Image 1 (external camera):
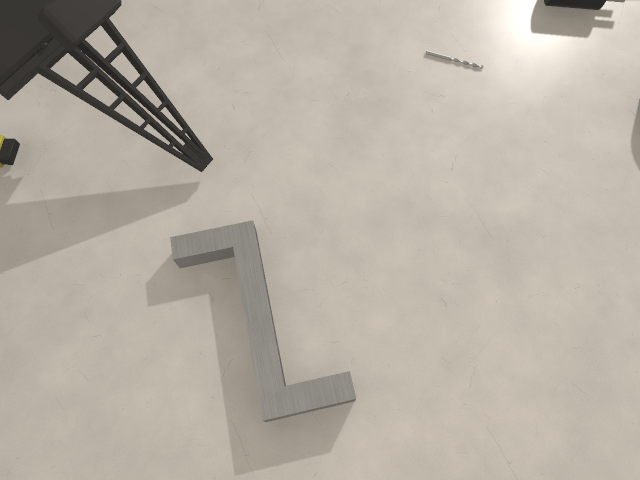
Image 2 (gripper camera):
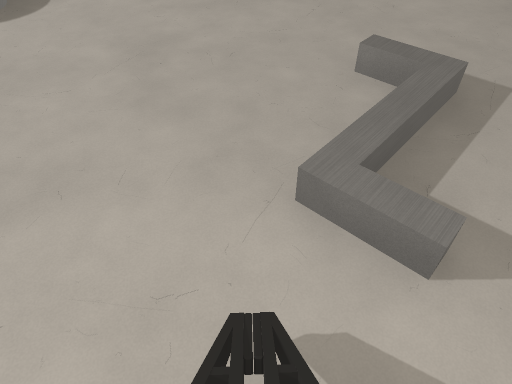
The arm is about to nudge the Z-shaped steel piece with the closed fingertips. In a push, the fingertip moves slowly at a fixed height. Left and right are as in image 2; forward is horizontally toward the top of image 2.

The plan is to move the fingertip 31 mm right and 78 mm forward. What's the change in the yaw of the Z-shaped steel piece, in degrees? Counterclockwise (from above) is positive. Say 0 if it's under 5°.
-6

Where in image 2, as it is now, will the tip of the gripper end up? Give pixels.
[324, 151]

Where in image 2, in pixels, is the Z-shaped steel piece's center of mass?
[393, 122]

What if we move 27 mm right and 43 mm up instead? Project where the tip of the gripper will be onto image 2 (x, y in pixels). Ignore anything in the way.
[378, 222]

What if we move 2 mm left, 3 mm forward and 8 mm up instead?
[245, 295]

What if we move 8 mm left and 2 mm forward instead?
[225, 314]
